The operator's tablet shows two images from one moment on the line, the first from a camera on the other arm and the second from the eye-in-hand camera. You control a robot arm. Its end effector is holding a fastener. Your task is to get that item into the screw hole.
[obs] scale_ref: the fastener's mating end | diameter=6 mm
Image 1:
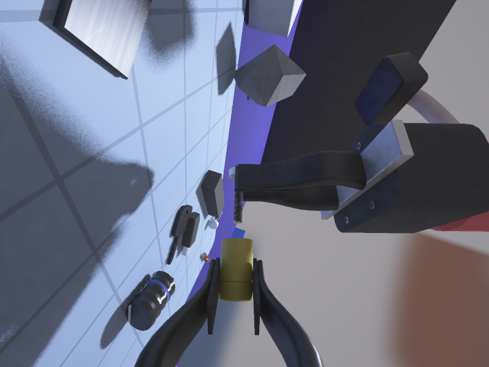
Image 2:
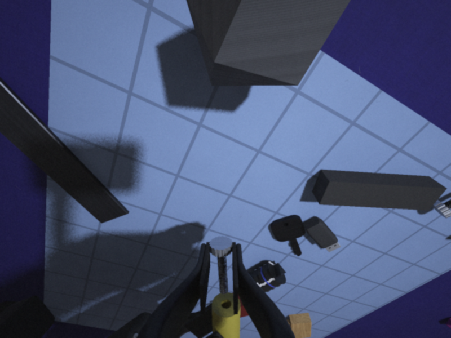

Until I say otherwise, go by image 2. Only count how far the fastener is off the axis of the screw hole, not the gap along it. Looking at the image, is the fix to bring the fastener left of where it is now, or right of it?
The fix is to bring it right.
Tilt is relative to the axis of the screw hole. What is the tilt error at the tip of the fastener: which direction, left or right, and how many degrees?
Right, 3°
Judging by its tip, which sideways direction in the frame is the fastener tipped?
Right
